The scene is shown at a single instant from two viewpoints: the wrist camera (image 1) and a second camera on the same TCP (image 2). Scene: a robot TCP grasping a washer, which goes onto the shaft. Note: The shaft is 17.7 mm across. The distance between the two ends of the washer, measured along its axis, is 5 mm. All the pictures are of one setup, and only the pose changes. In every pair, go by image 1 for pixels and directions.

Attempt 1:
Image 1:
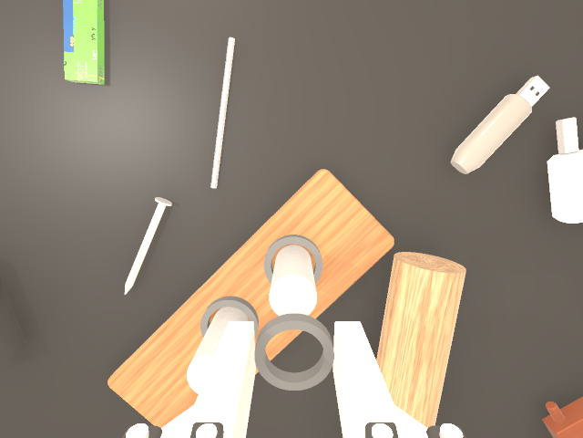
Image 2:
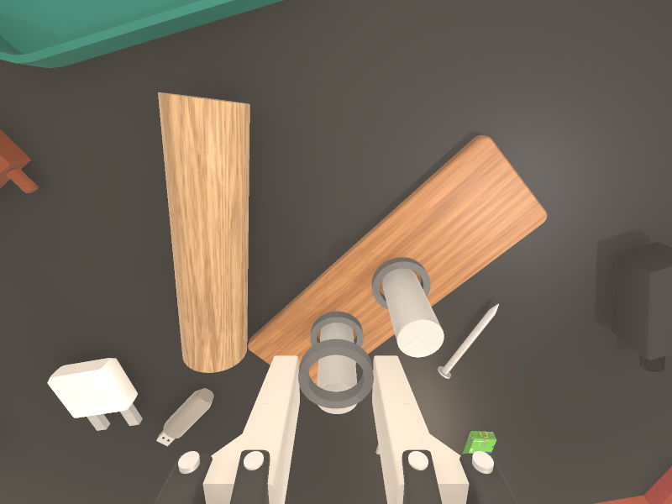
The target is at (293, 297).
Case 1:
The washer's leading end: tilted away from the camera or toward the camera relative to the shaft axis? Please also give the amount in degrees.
5 deg toward

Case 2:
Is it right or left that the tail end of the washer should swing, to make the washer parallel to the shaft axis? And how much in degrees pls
0 deg

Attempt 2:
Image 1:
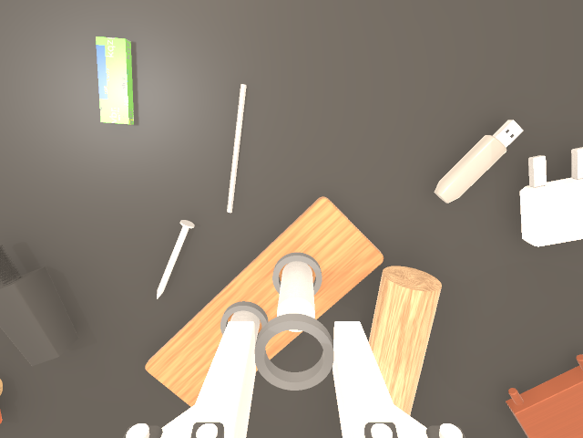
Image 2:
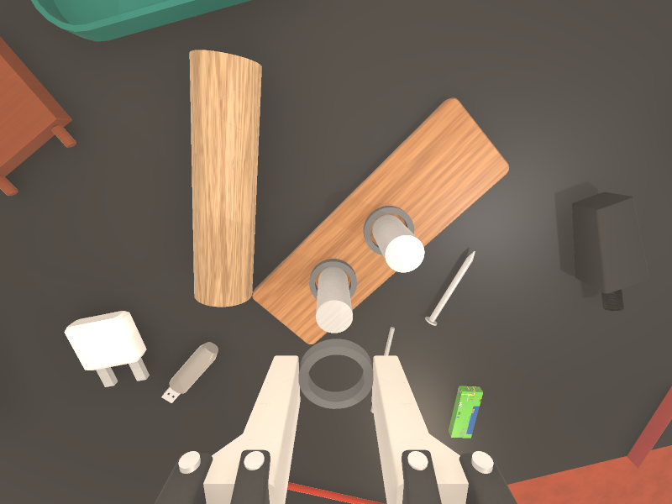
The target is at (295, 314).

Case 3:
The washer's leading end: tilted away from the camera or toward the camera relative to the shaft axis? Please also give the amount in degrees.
0 deg

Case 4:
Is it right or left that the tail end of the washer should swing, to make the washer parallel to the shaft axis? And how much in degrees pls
0 deg

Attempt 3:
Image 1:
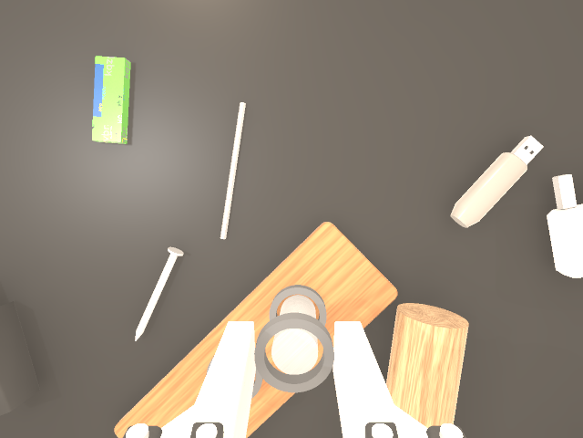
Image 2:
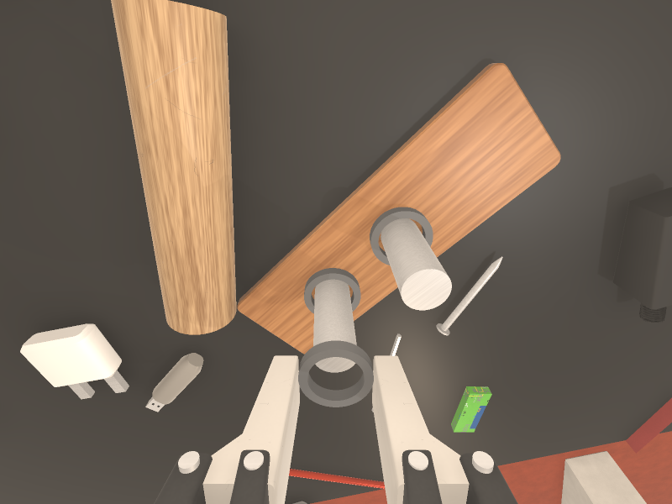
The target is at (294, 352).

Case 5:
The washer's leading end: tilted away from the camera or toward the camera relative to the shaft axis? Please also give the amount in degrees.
6 deg toward

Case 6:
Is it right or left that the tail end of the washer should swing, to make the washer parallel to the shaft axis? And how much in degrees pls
3 deg left

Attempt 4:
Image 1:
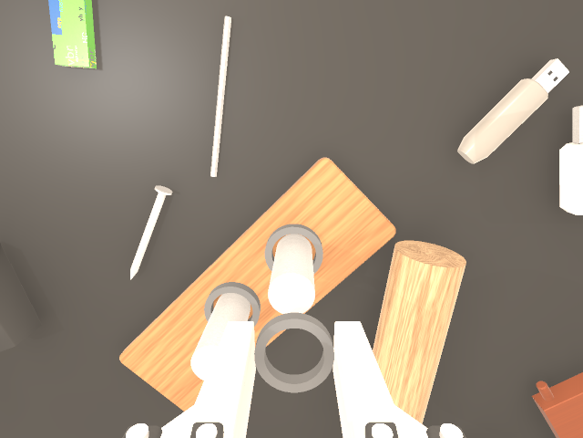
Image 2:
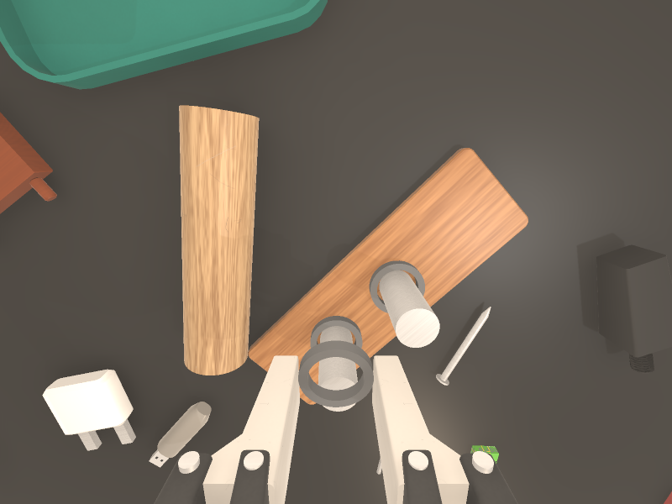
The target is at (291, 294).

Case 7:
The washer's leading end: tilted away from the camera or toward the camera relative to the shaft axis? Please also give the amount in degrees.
6 deg away

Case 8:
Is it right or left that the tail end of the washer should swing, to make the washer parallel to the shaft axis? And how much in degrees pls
1 deg left

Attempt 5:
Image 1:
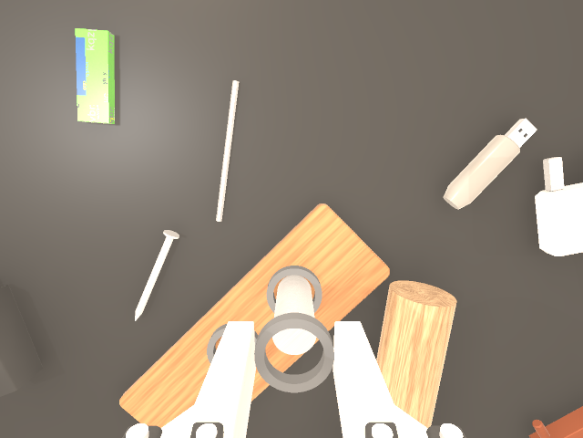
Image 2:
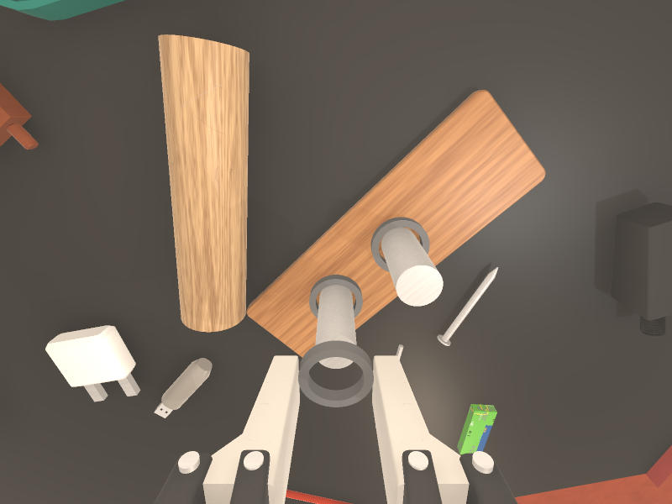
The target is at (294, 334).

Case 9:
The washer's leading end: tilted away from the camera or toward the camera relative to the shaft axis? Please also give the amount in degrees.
0 deg

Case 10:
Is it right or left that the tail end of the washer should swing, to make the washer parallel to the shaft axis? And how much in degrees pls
0 deg
